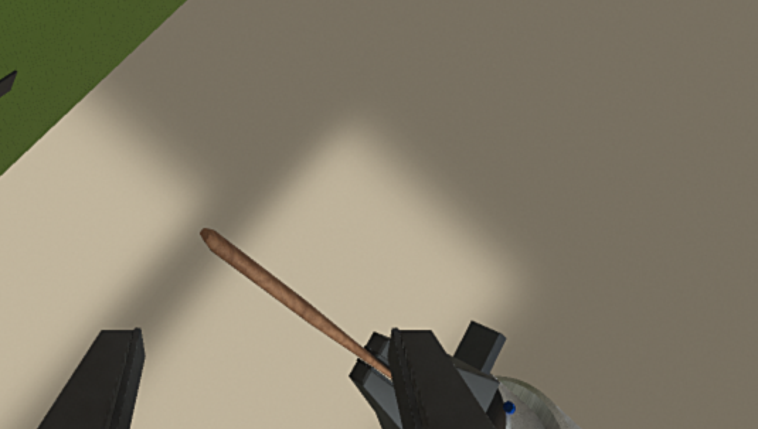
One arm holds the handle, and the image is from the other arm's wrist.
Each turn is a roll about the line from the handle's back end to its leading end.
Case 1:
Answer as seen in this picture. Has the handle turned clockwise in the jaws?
Yes
